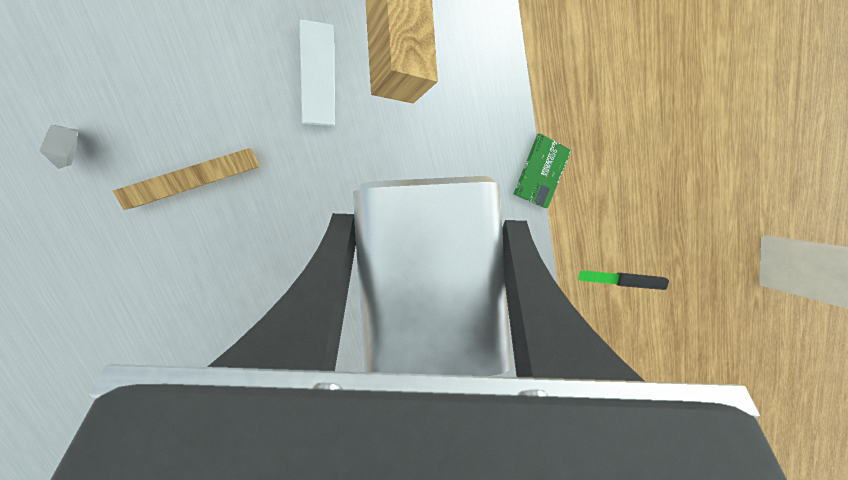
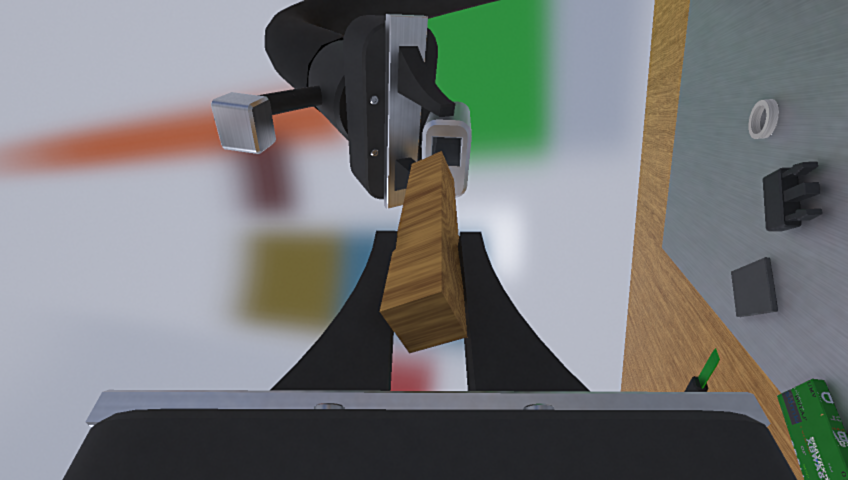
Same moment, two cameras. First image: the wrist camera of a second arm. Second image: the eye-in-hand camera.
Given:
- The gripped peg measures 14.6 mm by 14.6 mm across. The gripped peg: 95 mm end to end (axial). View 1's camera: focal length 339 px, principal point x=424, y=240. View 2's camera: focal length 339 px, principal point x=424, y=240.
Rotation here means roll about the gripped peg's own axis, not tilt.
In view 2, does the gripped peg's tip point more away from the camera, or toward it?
away

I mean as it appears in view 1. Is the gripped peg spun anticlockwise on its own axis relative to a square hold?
no

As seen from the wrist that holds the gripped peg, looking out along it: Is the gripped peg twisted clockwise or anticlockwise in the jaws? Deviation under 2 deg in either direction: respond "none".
anticlockwise
